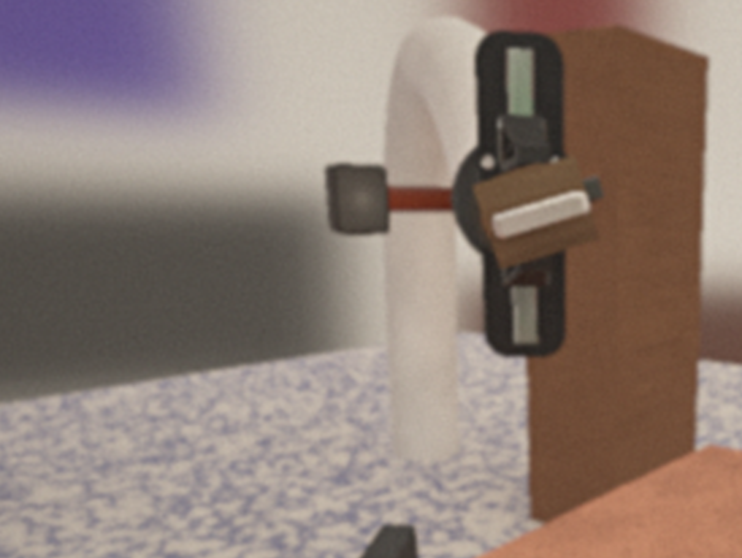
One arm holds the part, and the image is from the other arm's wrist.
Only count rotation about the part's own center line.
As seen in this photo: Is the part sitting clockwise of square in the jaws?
no

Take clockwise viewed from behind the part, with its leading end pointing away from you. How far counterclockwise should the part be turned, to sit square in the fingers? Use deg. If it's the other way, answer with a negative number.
17

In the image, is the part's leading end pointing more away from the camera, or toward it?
toward

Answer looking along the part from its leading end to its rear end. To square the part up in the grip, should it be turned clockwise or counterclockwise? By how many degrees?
clockwise, 17°

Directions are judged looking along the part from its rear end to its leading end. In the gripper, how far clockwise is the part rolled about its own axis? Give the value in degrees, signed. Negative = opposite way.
17
